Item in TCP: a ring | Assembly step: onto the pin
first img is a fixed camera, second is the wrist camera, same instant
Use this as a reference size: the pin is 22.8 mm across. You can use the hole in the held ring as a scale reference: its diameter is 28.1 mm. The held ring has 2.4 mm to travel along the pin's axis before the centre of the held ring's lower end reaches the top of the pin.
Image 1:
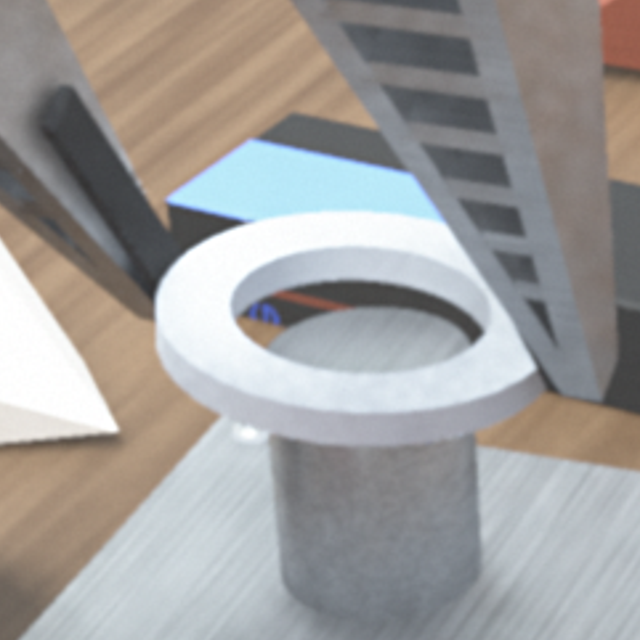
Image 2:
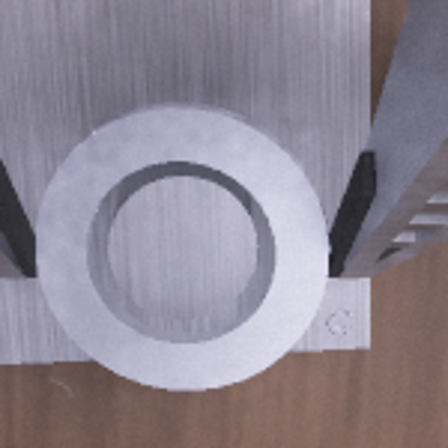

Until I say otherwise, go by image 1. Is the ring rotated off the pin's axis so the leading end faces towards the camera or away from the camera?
Away

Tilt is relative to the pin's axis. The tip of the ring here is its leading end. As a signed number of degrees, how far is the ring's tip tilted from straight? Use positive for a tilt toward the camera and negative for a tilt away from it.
-2°
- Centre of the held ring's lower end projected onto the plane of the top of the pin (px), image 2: (183, 241)

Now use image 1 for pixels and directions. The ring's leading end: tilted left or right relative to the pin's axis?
Left

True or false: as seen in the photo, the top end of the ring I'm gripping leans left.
False
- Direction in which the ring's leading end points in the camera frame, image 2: [0.10, -0.35, 0.93]
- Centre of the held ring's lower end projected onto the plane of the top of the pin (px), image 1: (360, 361)
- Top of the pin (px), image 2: (182, 249)
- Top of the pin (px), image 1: (366, 357)

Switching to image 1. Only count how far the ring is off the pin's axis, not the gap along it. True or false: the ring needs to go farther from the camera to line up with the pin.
True

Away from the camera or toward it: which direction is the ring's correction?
Away from the camera.
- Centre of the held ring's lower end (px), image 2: (183, 246)
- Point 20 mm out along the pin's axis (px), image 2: (181, 291)
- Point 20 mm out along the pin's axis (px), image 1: (354, 189)
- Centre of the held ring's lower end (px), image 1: (358, 342)

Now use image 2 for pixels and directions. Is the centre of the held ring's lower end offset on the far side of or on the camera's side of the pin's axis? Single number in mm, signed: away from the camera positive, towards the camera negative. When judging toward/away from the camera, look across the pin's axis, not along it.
-1

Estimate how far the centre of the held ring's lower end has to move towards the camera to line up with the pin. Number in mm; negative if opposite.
-1

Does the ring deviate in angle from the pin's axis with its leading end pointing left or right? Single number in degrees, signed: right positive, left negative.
+6

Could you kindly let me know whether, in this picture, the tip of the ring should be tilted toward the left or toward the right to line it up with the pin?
The tip should be tilted toward the left.
